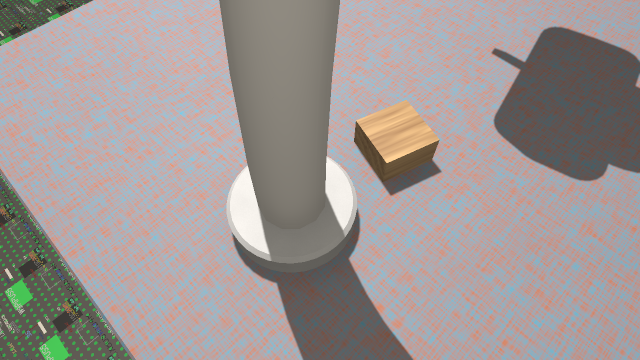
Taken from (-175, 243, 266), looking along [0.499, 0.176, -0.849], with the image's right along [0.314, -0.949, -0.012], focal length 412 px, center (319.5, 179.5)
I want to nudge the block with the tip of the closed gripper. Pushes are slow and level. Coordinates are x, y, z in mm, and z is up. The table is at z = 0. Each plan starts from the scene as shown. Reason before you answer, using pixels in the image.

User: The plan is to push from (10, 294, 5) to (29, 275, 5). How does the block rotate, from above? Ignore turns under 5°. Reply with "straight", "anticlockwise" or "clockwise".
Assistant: Center of mass: (394, 140)
Path: (335, 148) to (365, 136)
Looking along the push, its line passes 19 mm left of the center of mass.
Pushing on the left turns it clockwise.
Answer: clockwise

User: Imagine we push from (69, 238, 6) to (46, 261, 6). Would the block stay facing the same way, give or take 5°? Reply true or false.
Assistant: Center of mass: (394, 140)
Path: (421, 109) to (388, 123)
Looking along the push, its line passes 21 mm right of the center of mass.
Pushing on the right turns it counterclockwise.
Answer: false

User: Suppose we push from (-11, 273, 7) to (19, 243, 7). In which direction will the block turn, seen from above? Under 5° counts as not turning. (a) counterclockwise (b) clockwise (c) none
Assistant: Center of mass: (394, 140)
Path: (355, 174) to (402, 153)
Looking along the push, its line passes 10 mm right of the center of mass.
Pushing on the right turns it counterclockwise.
Answer: a

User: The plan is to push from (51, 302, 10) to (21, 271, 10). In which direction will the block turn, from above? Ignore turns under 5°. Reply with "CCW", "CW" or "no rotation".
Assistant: Center of mass: (394, 140)
Path: (341, 103) to (368, 141)
Looking along the push, its line passes 17 mm right of the center of mass.
Pushing on the right turns it counterclockwise.
Answer: CCW
